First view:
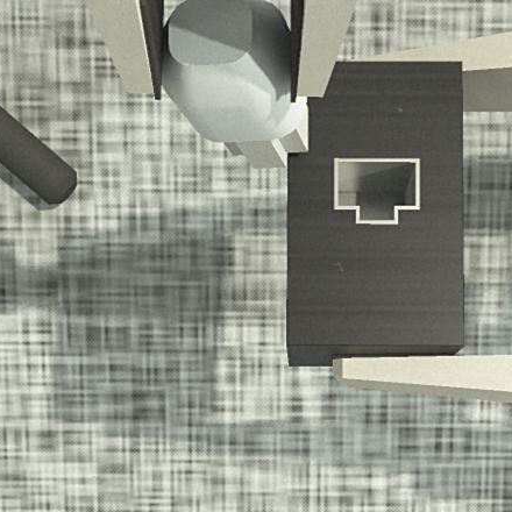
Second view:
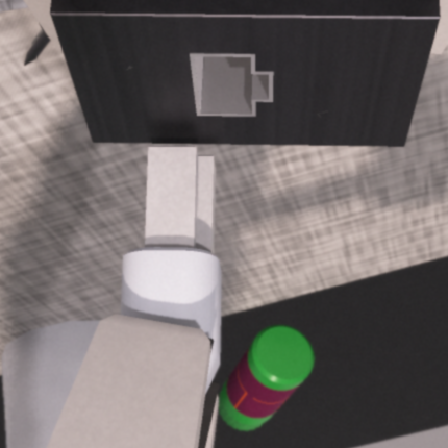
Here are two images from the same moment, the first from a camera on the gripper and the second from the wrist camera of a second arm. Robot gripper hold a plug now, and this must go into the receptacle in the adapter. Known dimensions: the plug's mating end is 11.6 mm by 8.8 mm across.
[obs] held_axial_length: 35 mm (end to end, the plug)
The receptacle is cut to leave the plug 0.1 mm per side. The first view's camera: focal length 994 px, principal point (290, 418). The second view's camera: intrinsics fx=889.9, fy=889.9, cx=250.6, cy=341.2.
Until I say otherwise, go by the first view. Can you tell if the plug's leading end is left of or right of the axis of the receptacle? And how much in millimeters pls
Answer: 17 mm left
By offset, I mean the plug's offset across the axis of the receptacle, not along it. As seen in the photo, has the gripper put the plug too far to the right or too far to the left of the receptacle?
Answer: It has put it too far to the left.
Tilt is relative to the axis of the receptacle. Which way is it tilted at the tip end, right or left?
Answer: right
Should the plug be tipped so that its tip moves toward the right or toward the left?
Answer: Its tip should move toward the left.
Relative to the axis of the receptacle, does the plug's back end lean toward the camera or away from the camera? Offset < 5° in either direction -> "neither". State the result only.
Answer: neither
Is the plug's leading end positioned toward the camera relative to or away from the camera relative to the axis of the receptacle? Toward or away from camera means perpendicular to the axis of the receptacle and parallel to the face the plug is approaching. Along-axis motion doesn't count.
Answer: away
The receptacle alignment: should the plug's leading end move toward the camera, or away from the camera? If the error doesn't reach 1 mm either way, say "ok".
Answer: toward
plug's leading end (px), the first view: (270, 132)
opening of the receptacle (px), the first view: (377, 184)
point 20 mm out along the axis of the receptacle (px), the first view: (388, 138)
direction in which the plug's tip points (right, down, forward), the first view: [0.18, 0.06, 0.98]
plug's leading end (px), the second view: (176, 160)
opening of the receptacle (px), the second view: (224, 86)
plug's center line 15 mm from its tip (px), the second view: (173, 262)
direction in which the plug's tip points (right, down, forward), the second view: [0.01, -0.99, 0.17]
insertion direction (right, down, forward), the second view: [0.02, -0.94, 0.34]
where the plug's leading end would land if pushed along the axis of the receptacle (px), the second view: (176, 154)
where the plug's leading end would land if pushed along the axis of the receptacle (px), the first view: (270, 135)
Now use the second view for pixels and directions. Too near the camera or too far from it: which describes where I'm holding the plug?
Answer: Too far from it.
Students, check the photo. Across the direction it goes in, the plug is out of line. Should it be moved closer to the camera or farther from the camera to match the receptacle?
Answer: Closer
